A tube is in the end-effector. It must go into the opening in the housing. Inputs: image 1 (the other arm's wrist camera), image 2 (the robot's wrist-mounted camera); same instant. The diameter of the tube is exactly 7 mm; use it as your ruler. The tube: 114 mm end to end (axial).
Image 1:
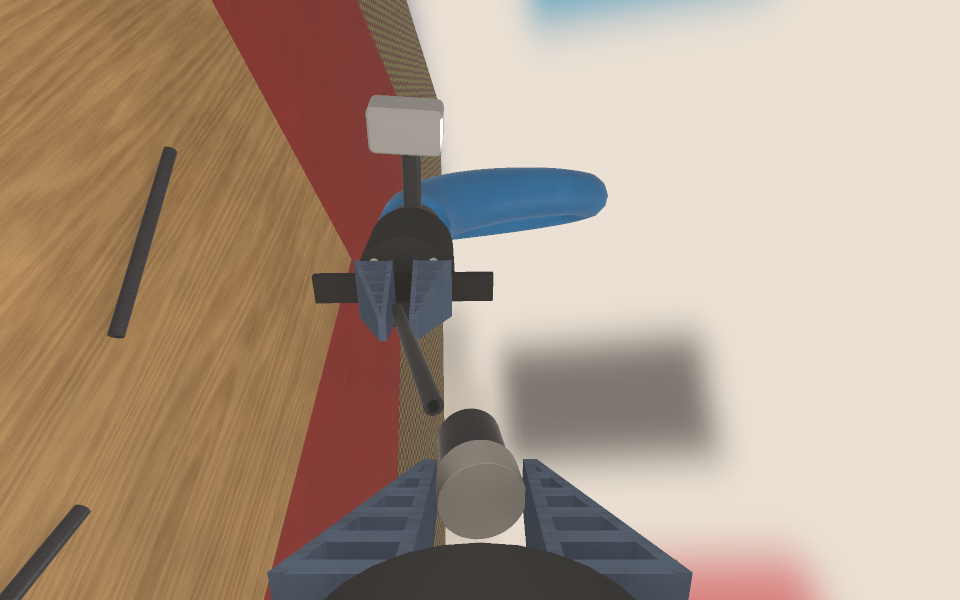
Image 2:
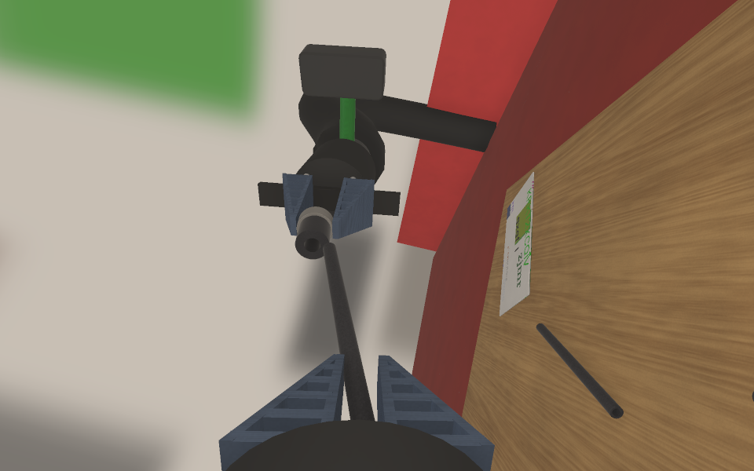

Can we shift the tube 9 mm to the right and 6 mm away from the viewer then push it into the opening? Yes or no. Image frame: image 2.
No. That move goes the wrong way. Swing the tube's back end 8° to the left, pivoting on its tip. Shift the tube 9 mm to the left and 6 mm away from the viewer. Then push it straight in.
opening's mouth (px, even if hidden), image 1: (468, 436)
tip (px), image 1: (433, 406)
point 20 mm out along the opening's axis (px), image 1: (462, 404)
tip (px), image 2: (329, 248)
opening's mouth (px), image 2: (312, 245)
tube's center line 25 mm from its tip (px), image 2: (334, 274)
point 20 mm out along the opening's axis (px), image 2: (308, 264)
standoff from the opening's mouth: 11 mm
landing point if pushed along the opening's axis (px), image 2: (330, 238)
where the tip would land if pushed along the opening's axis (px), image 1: (435, 424)

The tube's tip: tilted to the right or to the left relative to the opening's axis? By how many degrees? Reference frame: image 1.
8° right

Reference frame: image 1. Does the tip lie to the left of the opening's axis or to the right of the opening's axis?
left
